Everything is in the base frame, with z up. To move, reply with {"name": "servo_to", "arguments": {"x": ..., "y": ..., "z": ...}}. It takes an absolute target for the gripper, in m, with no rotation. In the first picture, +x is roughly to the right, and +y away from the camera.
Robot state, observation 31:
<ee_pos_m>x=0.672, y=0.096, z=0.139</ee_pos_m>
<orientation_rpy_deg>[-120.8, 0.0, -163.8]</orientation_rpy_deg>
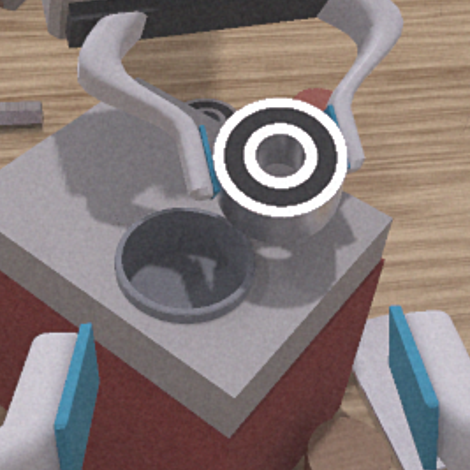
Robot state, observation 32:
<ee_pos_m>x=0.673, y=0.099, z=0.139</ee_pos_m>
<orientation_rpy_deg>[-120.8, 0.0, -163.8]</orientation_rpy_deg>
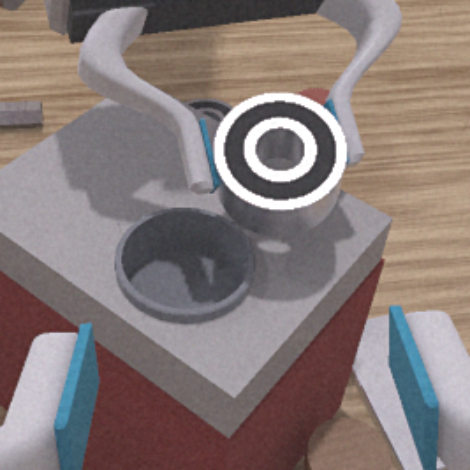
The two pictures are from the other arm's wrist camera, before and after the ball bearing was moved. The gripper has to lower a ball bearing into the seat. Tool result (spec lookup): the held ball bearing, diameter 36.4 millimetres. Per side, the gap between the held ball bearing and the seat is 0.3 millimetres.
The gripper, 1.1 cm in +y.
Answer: {"name": "servo_to", "arguments": {"x": 0.673, "y": 0.110, "z": 0.139}}
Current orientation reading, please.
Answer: [-120.8, 0.0, -163.8]
